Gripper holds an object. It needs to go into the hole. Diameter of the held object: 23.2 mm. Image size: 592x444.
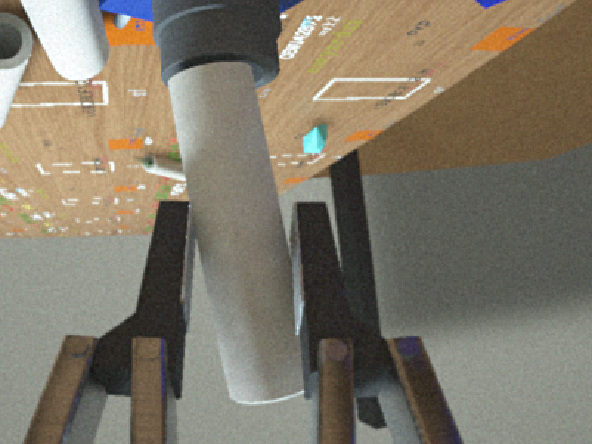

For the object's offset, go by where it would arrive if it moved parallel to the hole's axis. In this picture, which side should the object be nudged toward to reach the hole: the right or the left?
It should be nudged toward the right.
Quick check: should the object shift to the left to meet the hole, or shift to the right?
It should shift to the right.
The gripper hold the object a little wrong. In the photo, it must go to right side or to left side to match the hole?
Right side
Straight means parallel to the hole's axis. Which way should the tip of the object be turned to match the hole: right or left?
Right
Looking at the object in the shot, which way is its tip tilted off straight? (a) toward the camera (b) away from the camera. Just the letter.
a
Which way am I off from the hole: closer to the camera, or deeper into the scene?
Closer to the camera.
